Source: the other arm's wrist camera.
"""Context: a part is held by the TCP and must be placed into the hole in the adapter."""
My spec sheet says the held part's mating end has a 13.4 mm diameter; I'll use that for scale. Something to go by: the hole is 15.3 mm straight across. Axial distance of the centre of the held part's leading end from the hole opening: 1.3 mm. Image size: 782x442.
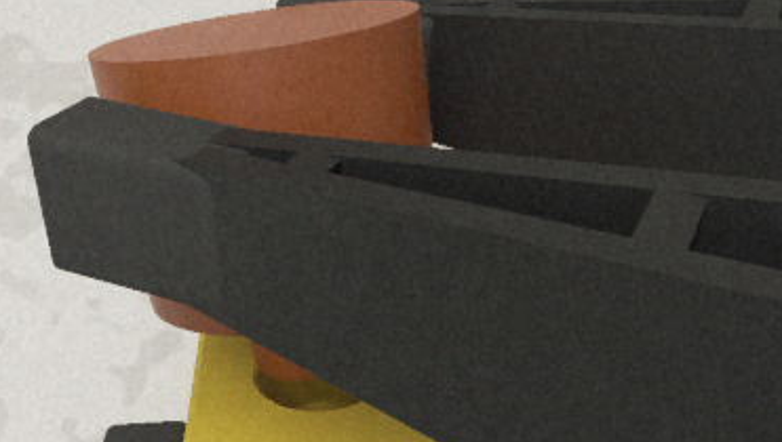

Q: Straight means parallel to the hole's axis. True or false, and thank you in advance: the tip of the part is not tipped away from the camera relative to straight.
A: True
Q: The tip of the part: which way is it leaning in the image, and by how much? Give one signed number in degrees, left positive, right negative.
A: -5°
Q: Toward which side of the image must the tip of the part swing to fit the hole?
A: Left
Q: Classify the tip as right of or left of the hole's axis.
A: left
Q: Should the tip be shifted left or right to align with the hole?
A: right
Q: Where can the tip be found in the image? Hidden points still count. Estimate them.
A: (311, 354)
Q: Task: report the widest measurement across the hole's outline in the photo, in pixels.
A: 129
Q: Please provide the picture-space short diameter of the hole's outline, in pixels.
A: 73
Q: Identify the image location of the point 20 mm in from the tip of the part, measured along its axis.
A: (282, 189)
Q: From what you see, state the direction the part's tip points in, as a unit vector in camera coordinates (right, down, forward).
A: [0.12, 0.87, 0.48]
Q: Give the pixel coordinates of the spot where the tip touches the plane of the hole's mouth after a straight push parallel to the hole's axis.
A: (312, 363)
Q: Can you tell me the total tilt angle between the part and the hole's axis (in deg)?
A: 10
